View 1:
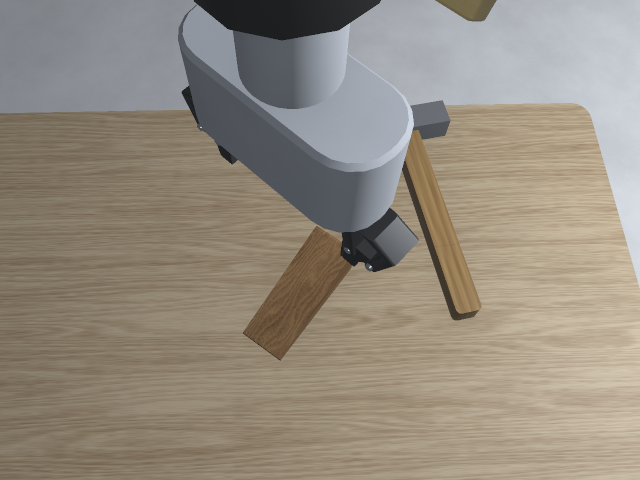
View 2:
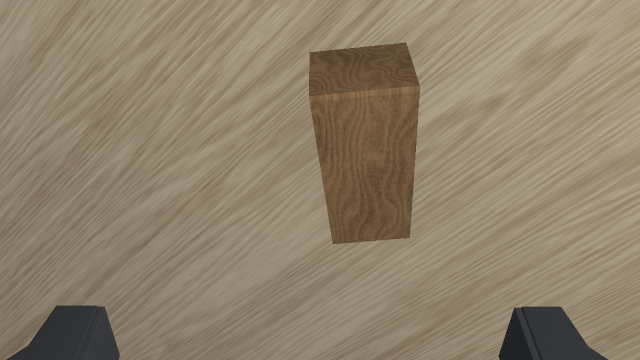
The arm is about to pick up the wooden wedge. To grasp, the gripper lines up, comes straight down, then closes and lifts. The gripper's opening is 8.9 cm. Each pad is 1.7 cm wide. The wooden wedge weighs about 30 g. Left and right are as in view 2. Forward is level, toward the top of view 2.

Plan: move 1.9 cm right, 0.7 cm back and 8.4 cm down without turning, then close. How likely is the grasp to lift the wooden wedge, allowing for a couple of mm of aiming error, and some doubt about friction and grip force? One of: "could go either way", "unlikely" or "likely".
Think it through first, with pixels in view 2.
Open fingertips: (239, 148) and (492, 149)
Their height above the table: 1.5 cm
Way in: clear.
The fingers overlap it by 1.0 cm from their tips.
Width at the pads: 3.4 cm
Once gripped, the pads press on it about 5° from head-on.
Weight: about 30 g
Center of mass: (365, 142), 0.1 cm horizontally from the middle of where it's gripped
The pads can hold that.
Answer: likely

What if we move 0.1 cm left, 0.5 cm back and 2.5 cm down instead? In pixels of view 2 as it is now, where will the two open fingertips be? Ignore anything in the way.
(138, 265) and (472, 266)

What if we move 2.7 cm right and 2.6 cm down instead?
(245, 249) and (581, 250)

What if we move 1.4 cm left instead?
(52, 331) and (445, 332)
